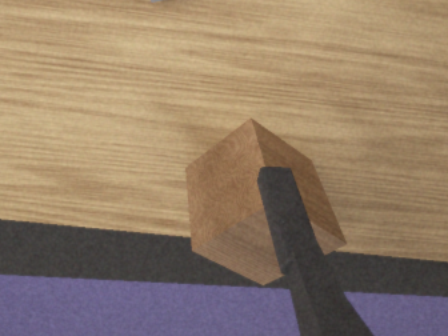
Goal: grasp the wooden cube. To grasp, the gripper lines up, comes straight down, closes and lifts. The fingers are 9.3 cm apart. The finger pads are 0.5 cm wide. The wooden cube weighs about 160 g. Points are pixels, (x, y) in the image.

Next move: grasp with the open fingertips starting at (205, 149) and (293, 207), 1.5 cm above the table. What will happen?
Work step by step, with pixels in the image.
Way in: clear.
The fingers overlap it by 5.0 cm from their tips.
Width at the pads: 6.4 cm
Once gripped, the pads press on it head-on.
Weight: about 160 g
Center of mass: (257, 201), 0.1 cm horizontally from the middle of where it's gripped
The pads can hold that.
Answer: It's held firmly, and lifts cleanly.
